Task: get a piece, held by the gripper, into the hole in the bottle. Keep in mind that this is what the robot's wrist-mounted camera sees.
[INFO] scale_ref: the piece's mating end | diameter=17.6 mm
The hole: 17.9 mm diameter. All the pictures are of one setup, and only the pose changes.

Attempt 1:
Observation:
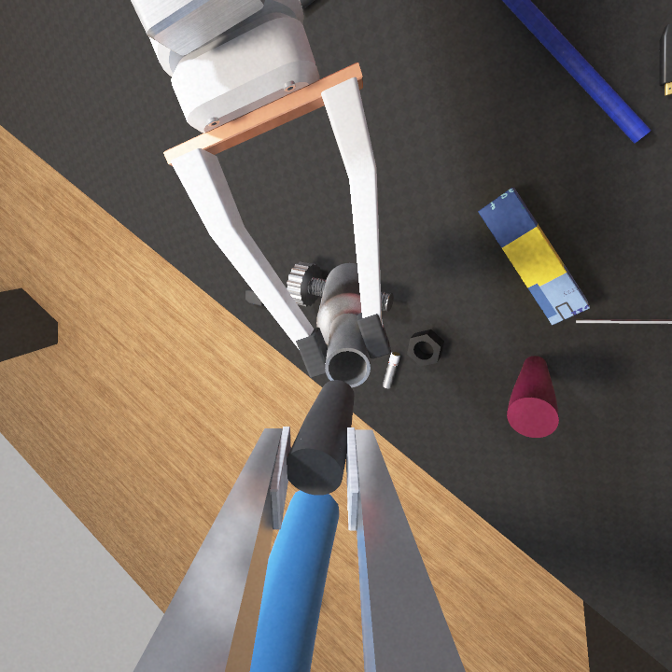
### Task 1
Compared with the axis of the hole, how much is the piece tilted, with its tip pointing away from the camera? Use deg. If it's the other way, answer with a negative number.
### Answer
-1
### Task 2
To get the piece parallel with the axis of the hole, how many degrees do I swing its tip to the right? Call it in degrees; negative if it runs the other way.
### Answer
-8
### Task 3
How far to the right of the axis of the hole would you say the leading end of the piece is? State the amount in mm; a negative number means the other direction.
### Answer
-3.8
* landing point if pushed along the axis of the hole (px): [339, 373]

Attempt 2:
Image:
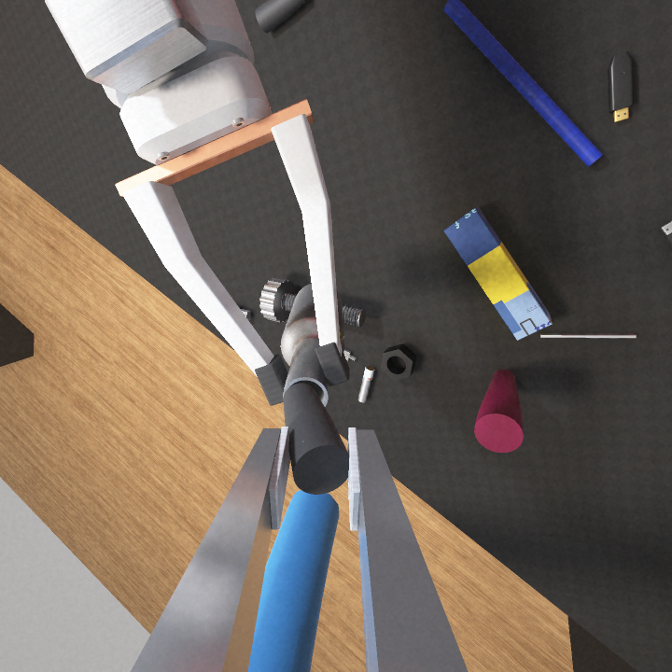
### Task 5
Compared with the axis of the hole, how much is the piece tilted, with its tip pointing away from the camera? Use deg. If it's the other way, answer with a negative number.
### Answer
4
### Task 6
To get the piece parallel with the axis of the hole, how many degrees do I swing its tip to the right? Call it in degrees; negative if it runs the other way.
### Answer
14
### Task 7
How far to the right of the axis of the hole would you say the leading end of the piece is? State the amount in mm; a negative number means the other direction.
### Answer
-2.4
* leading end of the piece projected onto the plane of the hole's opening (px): [302, 381]

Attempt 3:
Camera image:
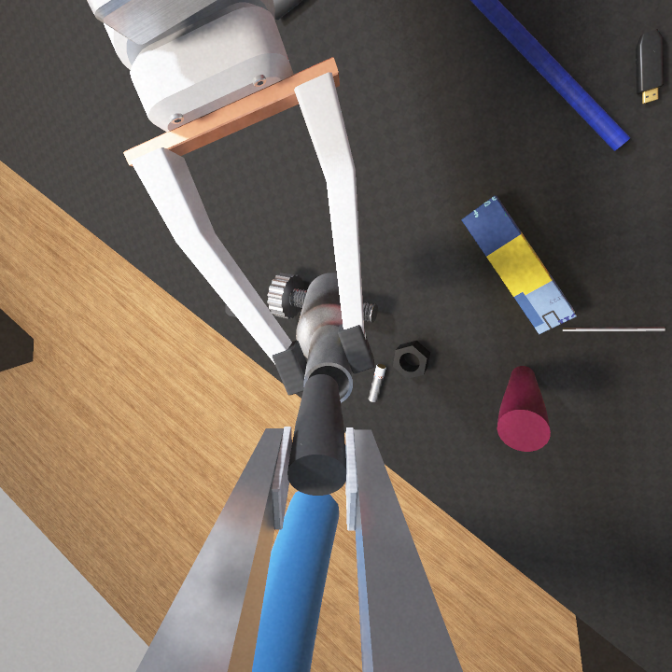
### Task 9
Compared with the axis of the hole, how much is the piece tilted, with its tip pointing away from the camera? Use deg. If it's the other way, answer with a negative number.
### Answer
-8
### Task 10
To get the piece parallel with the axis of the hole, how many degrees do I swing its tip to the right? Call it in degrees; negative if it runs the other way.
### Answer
1
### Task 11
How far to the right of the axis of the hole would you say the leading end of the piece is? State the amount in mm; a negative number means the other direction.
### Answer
-2.8
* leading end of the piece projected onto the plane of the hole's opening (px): [321, 384]

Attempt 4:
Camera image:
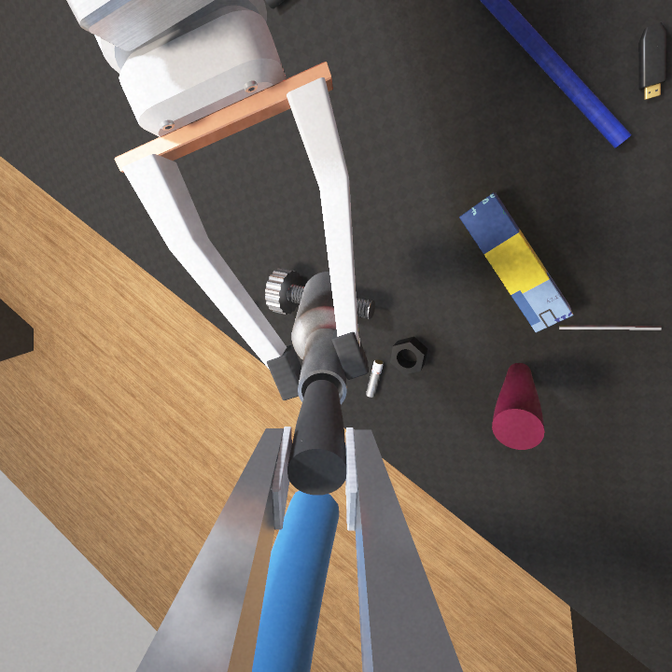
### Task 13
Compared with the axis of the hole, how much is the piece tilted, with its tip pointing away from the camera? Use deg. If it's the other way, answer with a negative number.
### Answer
0
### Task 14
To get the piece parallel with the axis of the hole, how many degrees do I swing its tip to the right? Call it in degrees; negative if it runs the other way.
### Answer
0
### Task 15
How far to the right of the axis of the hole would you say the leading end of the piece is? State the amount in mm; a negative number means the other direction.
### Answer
0.0
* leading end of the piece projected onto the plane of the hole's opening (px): [322, 391]

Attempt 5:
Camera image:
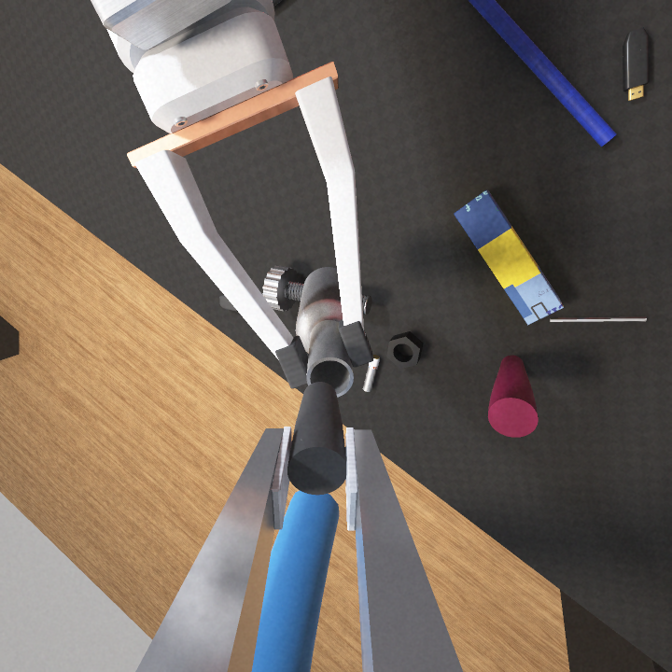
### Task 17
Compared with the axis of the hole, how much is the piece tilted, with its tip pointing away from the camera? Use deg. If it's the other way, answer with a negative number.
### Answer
2
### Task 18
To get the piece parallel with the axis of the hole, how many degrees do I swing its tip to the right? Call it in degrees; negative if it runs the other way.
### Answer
0
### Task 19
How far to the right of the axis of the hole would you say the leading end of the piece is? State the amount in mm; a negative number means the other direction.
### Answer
-4.4
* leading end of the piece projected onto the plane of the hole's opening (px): [320, 384]
